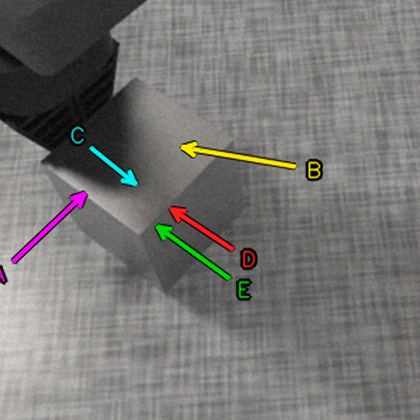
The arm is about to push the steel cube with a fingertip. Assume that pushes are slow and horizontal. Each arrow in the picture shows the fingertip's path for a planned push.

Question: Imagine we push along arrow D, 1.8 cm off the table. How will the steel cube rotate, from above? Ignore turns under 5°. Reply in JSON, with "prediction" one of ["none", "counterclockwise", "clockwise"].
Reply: {"prediction": "none"}
